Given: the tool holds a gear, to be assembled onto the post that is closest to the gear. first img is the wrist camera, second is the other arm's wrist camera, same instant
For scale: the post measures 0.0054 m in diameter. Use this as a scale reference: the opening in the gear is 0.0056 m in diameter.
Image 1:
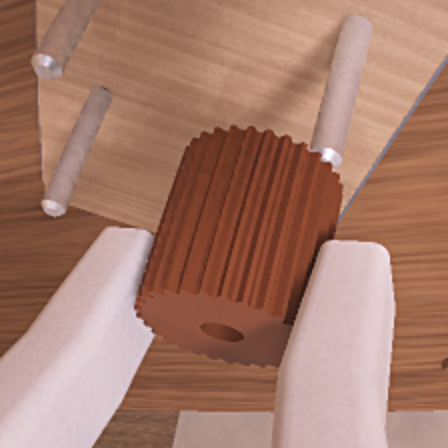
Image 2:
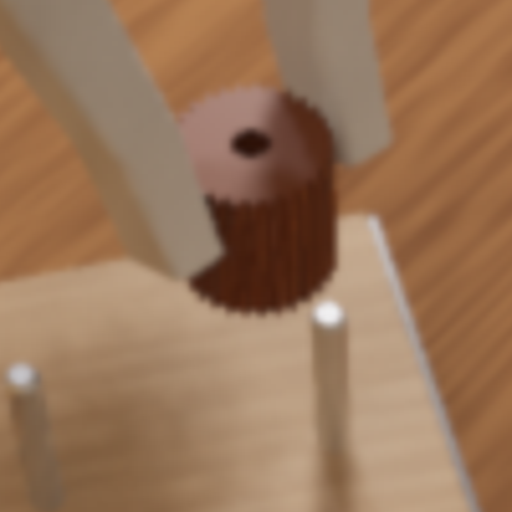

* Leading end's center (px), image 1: (262, 177)
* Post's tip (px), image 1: (323, 164)
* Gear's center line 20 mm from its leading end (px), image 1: (227, 308)
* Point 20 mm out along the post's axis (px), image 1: (297, 281)
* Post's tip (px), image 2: (328, 313)
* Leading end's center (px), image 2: (259, 258)
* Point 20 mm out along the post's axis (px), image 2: (324, 219)
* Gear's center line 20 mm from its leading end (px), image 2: (251, 160)
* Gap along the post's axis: 9 mm
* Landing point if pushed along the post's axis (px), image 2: (262, 299)
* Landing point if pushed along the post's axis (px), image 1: (276, 127)

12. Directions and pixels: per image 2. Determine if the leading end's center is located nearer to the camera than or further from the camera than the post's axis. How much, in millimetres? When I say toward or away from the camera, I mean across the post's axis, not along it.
Further, 3 mm

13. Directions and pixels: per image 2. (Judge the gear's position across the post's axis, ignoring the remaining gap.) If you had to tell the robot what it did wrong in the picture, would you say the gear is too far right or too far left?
I'd say it's too far left.

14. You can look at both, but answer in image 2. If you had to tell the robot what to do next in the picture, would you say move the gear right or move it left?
I'd say move it right.

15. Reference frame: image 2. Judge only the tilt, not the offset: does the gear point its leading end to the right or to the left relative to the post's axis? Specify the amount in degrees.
0°

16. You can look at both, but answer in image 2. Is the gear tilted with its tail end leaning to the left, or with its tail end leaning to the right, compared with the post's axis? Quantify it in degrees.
0°
